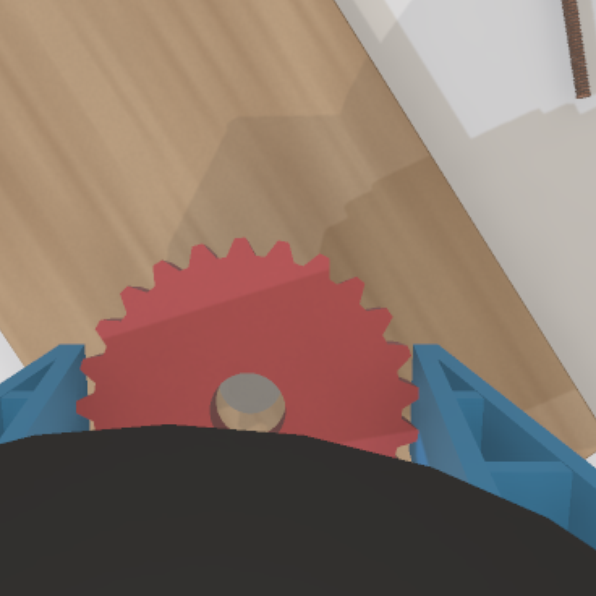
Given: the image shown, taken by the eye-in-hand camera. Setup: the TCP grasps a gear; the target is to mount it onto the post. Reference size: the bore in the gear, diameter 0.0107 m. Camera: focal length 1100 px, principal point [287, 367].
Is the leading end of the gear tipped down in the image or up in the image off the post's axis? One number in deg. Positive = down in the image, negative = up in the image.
0
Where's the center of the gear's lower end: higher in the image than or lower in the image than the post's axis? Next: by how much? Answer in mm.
lower, 2.2 mm
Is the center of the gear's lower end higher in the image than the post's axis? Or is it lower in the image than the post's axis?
lower
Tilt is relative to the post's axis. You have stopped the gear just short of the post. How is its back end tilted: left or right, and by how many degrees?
Left, 3°
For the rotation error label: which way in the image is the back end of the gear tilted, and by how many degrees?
Left, 3°
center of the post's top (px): [250, 382]
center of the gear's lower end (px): [251, 401]
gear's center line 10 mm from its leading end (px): [248, 407]
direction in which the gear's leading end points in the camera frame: [0.00, -0.06, 1.00]
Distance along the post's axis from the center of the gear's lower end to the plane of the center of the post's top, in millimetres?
Can't tell exactly when looking along the axis: probably 0 to 19 mm. A look from the side would help.
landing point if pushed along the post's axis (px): [250, 396]
